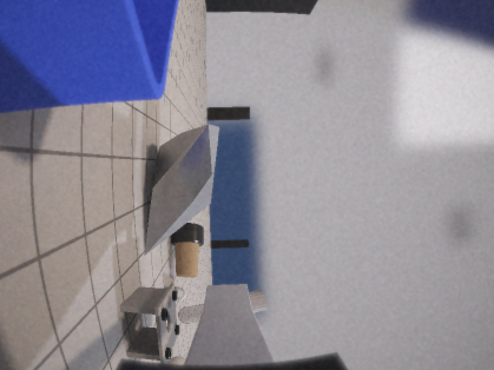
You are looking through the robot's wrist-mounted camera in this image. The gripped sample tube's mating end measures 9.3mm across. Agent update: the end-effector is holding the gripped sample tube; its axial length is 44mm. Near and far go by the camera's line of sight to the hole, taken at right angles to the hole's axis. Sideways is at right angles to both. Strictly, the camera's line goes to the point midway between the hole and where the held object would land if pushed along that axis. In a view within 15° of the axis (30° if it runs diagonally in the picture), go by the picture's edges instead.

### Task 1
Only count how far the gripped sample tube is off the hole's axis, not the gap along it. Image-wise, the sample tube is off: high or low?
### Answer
High

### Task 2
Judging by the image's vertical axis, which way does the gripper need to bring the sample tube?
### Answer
Down

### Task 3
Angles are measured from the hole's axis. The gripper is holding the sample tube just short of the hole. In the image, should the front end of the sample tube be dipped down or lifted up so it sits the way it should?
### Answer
up

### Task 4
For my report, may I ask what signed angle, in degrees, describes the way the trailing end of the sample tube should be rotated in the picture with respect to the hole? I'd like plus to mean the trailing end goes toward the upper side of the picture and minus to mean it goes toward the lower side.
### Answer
-11°
